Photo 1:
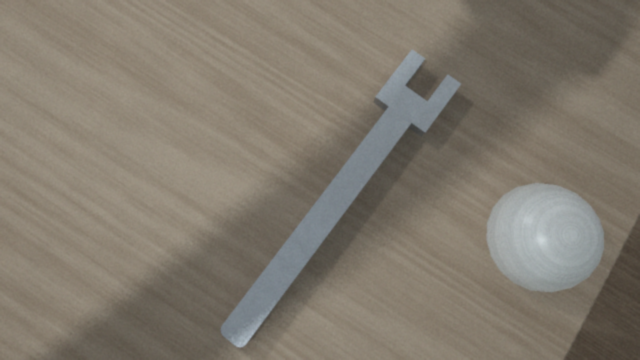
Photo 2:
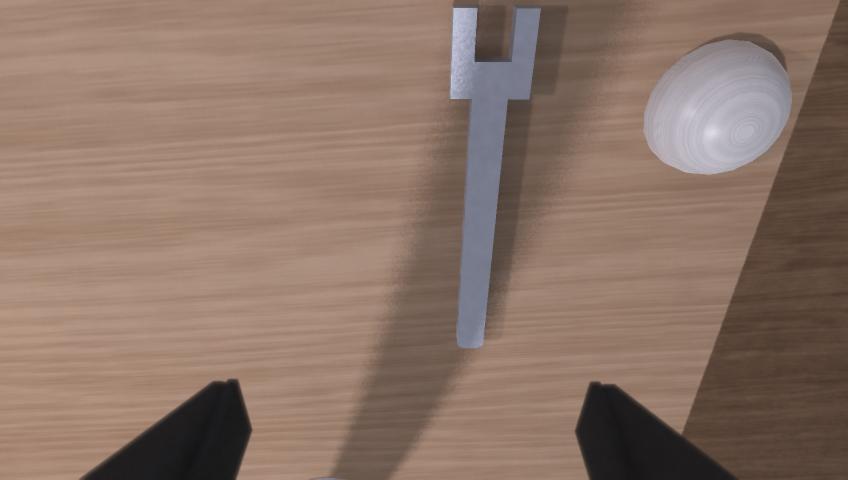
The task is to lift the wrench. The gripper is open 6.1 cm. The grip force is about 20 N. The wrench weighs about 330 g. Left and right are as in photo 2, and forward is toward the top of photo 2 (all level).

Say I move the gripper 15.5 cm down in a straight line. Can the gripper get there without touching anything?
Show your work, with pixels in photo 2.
Path of the gripper's tip: (414, 405) to (417, 117)
Height above the table: 18.5 cm to 3.0 cm
Nothing is in the way.
Answer: Yes.
